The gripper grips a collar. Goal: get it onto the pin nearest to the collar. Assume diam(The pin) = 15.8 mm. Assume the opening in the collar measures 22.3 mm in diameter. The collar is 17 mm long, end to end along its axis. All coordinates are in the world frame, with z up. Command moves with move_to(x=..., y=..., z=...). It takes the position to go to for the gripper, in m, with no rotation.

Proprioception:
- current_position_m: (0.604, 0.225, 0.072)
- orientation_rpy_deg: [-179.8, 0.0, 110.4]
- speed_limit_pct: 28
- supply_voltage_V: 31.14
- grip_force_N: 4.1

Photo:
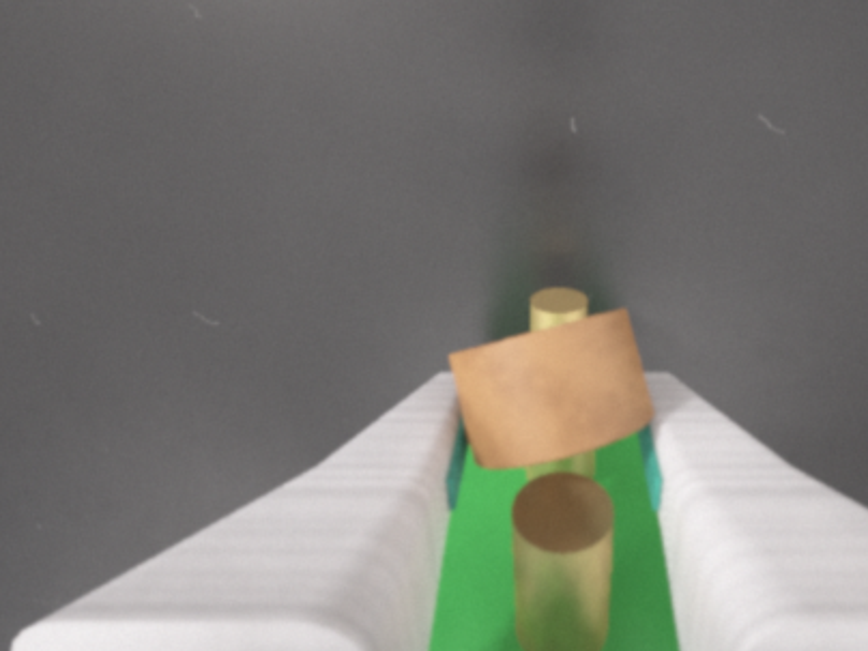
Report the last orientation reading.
[-179.8, 0.0, 110.4]
